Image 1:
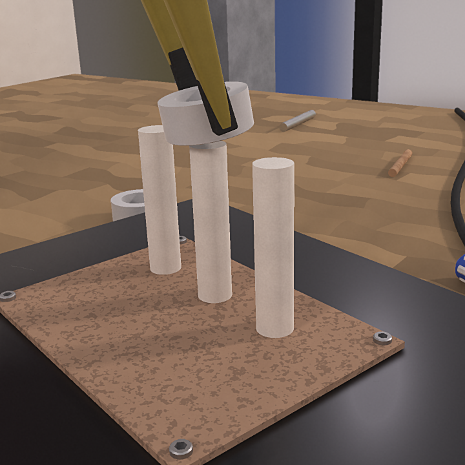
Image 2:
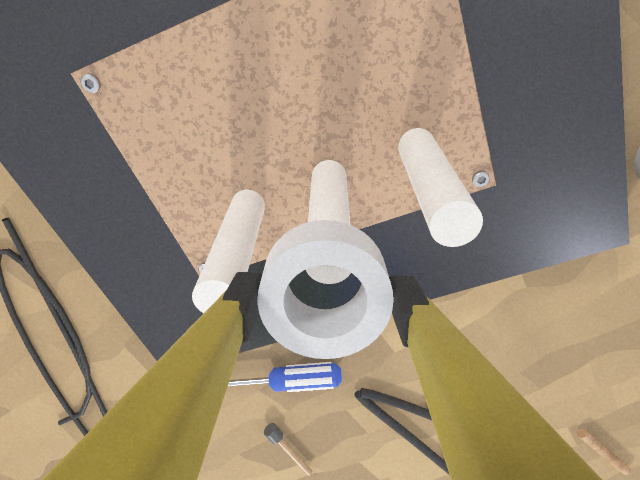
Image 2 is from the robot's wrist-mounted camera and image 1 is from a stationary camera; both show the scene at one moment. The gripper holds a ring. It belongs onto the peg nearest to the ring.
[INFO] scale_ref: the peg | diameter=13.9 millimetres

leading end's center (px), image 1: [209, 131]
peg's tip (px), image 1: [207, 144]
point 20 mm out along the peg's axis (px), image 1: [205, 90]
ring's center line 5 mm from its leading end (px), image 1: [207, 118]
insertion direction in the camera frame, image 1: [0.03, 0.93, 0.37]
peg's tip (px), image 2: [329, 263]
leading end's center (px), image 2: [325, 276]
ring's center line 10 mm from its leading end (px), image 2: [325, 294]
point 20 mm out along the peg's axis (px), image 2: [329, 309]
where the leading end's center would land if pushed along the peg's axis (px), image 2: [325, 266]
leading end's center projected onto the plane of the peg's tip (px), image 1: [210, 144]
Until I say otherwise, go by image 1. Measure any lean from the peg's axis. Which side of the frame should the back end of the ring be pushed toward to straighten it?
Right
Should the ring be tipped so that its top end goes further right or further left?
right
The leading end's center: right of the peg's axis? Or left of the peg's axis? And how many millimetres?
1.0 mm right
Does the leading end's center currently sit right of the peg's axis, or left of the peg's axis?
right
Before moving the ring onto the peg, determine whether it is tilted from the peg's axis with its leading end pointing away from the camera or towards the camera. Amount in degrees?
1° away
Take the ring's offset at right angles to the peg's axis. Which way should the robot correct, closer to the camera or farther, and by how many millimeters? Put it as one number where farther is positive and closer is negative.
+0.9 mm
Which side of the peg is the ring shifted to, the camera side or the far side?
The camera side, 0.9 mm.
